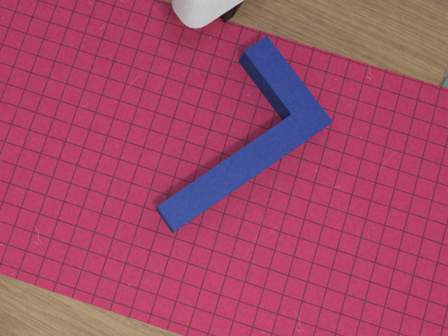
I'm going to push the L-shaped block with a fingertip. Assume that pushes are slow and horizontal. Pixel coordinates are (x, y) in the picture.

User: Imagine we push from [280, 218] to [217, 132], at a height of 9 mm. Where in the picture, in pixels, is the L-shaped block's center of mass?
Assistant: [252, 140]

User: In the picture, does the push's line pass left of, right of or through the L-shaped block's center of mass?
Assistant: Left of it

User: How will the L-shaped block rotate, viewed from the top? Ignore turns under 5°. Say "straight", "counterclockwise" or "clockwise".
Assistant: clockwise
